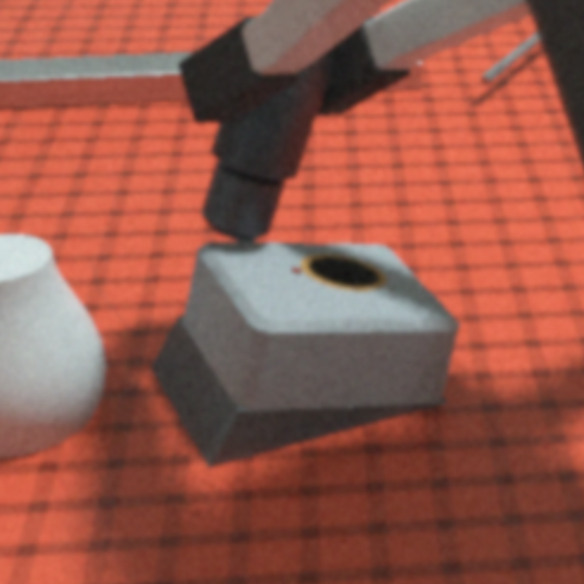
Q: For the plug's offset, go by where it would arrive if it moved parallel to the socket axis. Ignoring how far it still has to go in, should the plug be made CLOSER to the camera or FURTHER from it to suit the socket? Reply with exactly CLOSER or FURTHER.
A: CLOSER
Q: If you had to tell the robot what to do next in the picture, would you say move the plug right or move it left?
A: I'd say move it right.
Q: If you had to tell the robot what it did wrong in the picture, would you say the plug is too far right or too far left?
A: I'd say it's too far left.
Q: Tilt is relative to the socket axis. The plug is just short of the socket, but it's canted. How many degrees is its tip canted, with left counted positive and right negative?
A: +5.4°
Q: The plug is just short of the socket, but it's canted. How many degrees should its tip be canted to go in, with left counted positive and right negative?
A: -5.4°
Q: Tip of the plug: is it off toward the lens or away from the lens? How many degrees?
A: Toward the lens, 4.4°
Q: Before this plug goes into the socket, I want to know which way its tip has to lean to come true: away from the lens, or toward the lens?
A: Away from the lens
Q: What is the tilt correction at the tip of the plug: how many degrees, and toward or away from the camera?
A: 4.4° away from the camera
